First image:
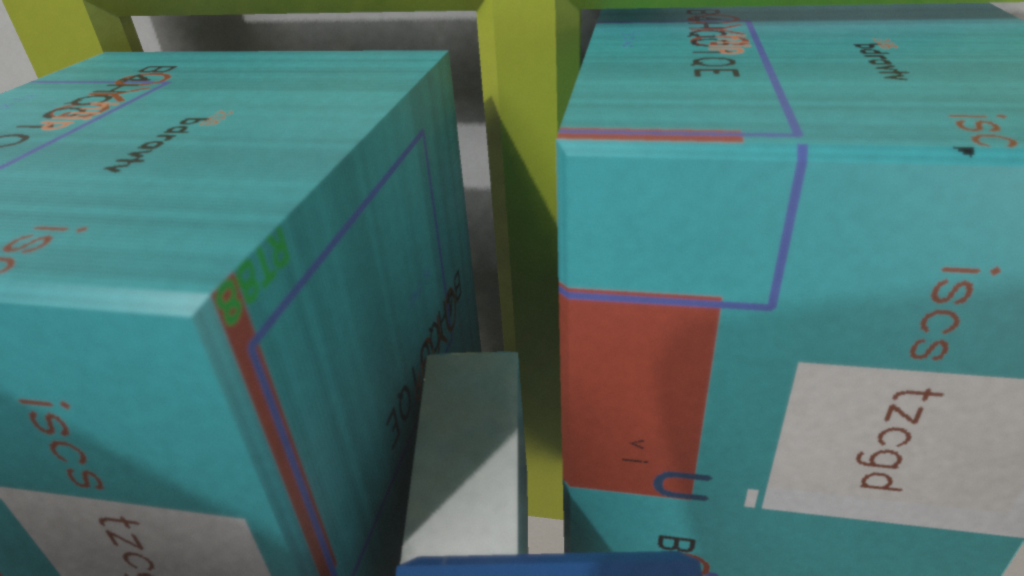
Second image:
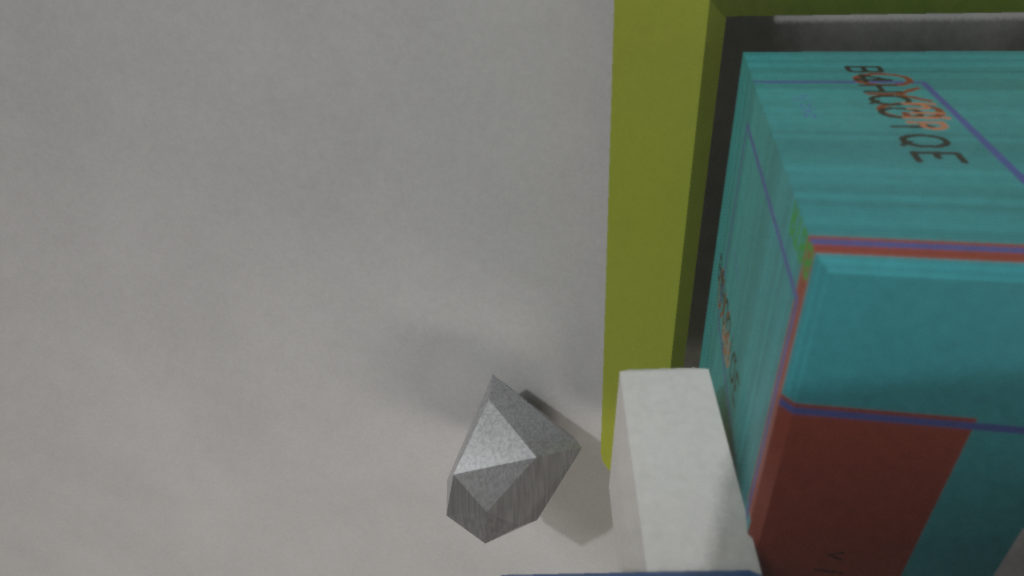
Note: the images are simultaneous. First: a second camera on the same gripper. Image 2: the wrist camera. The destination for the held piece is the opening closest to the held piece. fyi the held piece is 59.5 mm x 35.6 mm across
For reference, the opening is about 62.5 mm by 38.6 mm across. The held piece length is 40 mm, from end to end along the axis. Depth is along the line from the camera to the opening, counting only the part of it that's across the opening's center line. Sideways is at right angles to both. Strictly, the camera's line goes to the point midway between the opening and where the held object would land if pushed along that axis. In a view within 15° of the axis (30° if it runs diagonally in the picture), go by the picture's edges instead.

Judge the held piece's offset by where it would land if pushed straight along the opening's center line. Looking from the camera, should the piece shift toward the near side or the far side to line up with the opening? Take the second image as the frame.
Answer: Near side
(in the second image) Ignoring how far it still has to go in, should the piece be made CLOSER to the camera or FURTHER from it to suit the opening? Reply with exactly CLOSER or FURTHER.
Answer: CLOSER
